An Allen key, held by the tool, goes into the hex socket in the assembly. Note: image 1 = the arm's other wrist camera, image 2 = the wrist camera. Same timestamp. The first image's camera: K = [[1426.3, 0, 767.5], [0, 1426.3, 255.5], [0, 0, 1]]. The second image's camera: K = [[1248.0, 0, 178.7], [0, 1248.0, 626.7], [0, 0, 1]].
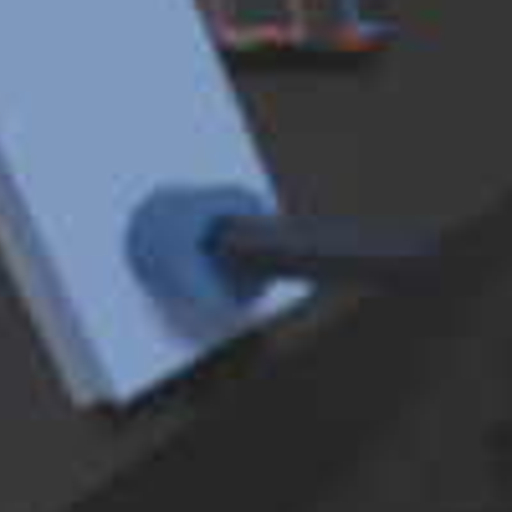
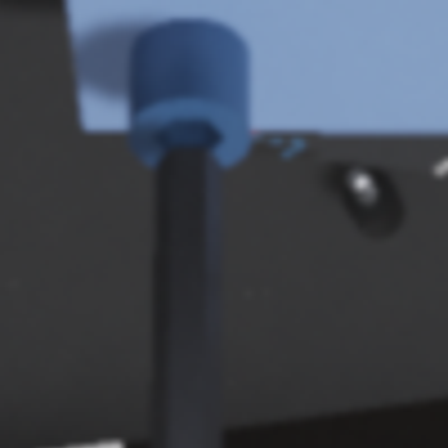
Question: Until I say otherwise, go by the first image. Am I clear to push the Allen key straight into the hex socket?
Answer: Yes. It's lined up and straight, so push it straight in.
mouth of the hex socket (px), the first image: [230, 246]
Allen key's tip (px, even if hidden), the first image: [245, 247]
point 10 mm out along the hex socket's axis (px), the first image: [282, 250]
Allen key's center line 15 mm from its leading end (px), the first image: [325, 253]
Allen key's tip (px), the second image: [189, 160]
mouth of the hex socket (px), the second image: [189, 138]
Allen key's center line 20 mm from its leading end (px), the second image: [187, 322]
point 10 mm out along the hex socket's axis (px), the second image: [188, 217]
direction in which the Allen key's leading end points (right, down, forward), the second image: [0.01, -0.98, 0.22]
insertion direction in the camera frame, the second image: [0.01, -0.98, 0.22]
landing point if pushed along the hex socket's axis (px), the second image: [189, 138]
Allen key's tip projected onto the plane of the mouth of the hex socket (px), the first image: [231, 246]
